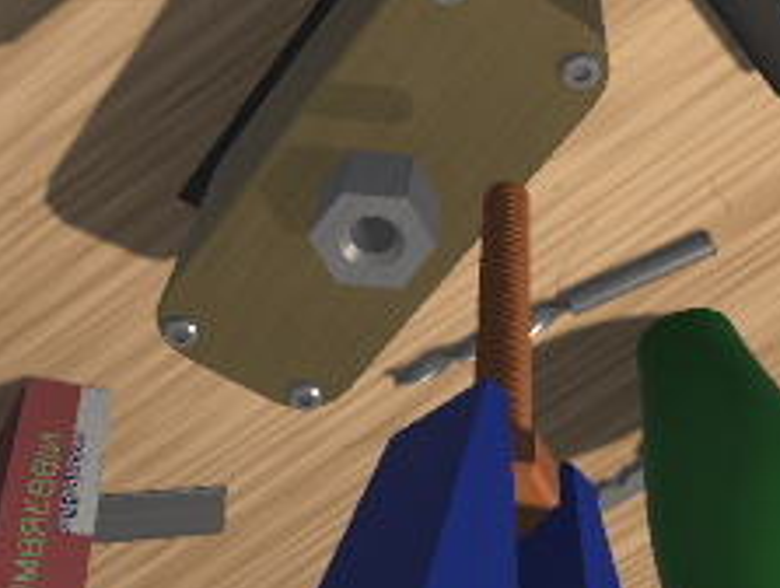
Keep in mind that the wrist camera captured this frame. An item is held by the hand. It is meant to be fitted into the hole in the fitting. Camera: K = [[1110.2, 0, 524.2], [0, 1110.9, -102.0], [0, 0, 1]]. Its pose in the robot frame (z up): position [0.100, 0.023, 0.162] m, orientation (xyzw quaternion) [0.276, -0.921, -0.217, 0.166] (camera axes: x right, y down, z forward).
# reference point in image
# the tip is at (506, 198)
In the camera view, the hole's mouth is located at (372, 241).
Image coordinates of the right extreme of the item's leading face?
(529, 201)
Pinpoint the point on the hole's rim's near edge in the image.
(373, 222)
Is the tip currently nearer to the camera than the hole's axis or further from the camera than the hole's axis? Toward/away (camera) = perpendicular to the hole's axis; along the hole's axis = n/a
Nearer
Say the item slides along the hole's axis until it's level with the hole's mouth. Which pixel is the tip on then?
(507, 160)
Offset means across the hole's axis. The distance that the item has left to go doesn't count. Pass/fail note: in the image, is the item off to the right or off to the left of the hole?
Off to the right
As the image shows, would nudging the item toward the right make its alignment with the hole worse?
Yes
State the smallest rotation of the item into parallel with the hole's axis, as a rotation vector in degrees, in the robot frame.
[0, 0, 0]
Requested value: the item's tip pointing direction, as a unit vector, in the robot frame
[-0.23, 0.00, -0.97]
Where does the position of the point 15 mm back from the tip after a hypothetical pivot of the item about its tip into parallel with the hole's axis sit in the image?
(504, 281)
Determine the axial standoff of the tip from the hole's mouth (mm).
8.1
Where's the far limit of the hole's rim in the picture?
(370, 260)
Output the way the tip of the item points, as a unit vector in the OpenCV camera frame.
[0.00, -0.38, 0.93]
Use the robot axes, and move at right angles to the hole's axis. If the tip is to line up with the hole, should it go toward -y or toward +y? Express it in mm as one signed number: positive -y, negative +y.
-21.7
